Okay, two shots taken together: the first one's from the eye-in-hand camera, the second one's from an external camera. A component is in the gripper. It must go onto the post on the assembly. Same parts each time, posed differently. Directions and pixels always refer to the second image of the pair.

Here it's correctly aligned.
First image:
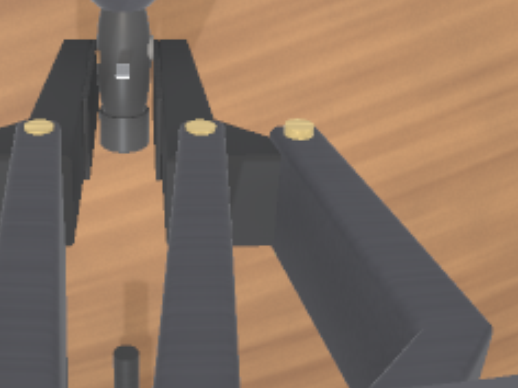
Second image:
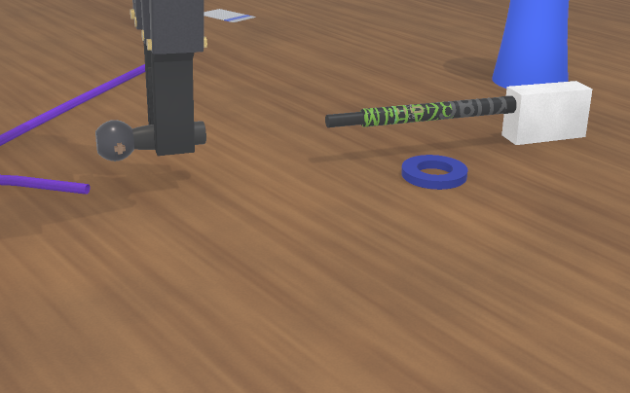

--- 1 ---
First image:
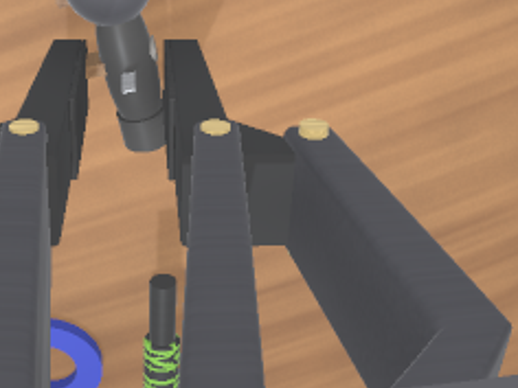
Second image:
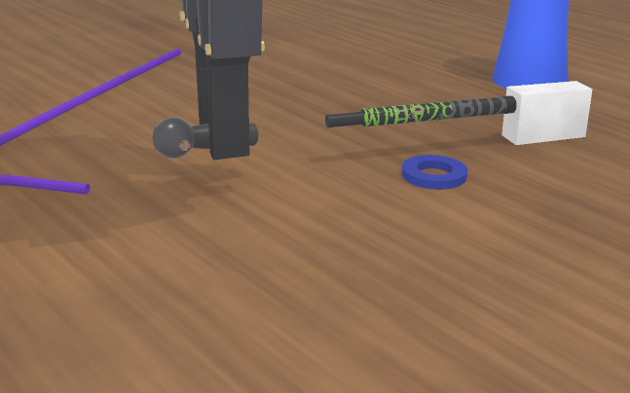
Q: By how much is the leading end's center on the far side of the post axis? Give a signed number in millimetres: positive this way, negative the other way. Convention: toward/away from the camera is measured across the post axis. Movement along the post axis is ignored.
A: -2.9
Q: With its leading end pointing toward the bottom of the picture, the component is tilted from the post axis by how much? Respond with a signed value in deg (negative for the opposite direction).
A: 3
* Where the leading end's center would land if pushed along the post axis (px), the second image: [329, 127]
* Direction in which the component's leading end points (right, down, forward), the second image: [0.76, -0.03, 0.64]
